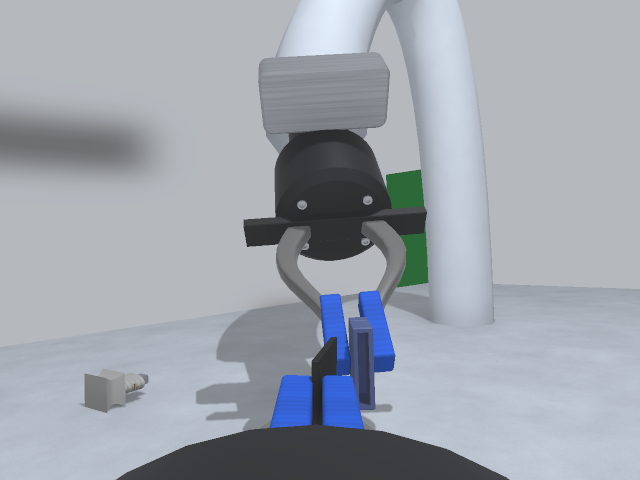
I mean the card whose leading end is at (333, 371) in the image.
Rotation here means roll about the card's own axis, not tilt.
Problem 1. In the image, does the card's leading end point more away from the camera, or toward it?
Away
